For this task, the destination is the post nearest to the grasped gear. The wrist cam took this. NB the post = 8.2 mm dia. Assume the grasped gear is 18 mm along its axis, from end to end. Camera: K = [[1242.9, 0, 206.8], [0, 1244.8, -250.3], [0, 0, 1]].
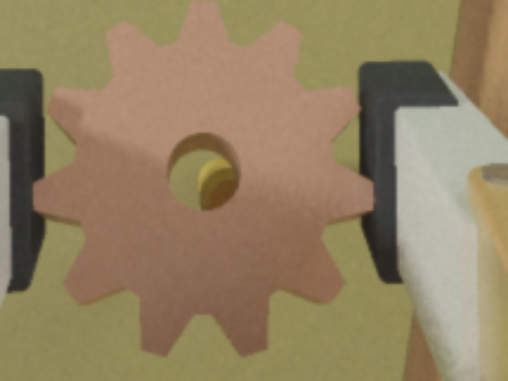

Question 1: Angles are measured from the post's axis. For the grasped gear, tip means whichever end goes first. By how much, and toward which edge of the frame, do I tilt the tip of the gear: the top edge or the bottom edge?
7.2° toward the top edge

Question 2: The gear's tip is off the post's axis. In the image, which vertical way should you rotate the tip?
Up

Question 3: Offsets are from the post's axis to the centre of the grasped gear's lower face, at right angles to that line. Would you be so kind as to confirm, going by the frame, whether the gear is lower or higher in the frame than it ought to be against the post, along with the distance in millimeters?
Higher, 2.0 mm

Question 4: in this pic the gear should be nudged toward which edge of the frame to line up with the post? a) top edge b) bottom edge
b

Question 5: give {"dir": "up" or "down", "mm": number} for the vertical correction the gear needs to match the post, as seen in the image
{"dir": "down", "mm": 2.0}

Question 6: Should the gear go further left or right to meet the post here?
right

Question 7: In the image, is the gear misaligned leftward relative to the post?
Yes

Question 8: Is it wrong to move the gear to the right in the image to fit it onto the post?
No
